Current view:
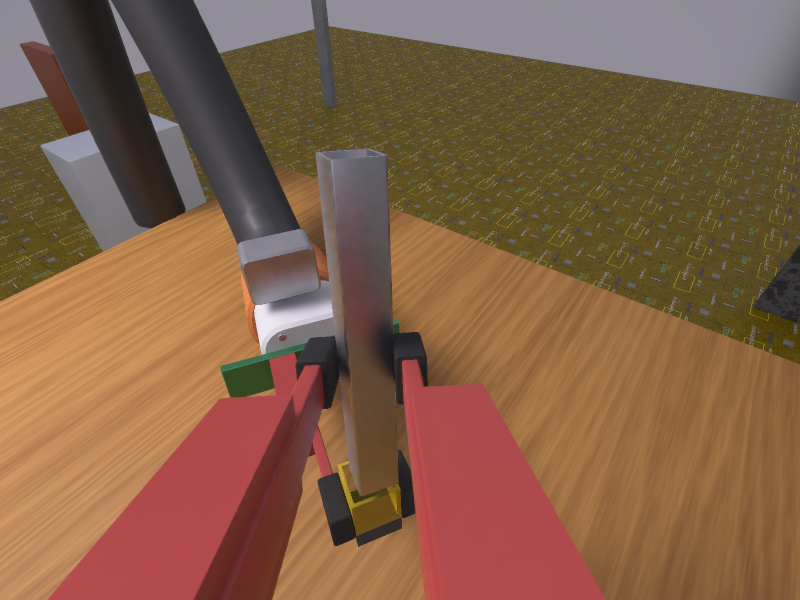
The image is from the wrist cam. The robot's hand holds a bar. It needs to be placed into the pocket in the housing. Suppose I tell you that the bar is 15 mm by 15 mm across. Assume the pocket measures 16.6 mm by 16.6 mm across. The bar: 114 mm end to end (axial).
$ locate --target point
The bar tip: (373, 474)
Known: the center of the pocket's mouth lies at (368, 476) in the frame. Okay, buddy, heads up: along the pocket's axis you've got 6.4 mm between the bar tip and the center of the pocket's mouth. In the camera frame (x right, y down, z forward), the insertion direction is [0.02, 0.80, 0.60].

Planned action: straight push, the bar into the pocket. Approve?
Not yet. Swing the bar's tail end 9° closer to the camera, pivoting on its tip. Move the bar 2 mm left and 3 mm farther from the camera. Then guide it straight in.
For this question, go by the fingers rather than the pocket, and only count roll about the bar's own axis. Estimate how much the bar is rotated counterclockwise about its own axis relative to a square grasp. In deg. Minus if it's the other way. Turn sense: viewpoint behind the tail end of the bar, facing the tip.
19
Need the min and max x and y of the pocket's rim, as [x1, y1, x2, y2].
[341, 452, 395, 503]
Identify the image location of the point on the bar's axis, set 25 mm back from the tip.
(369, 423)
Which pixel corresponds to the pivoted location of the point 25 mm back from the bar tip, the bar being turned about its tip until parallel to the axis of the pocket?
(369, 432)
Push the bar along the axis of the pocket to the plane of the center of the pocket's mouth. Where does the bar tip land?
(374, 483)
